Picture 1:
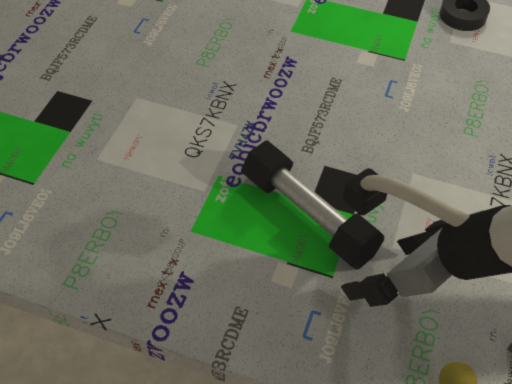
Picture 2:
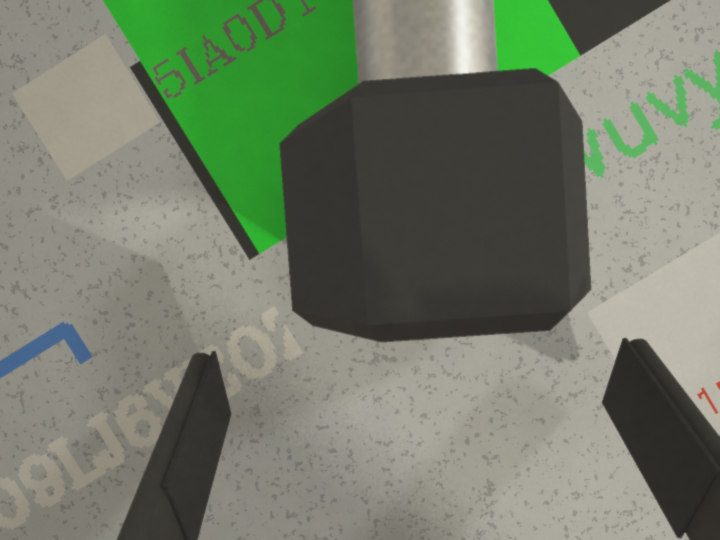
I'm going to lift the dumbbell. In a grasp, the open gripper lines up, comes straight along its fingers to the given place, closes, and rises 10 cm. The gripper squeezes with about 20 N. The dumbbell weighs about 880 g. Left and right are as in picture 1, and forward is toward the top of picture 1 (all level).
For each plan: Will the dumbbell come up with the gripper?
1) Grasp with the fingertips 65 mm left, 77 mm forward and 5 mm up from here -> Yes.
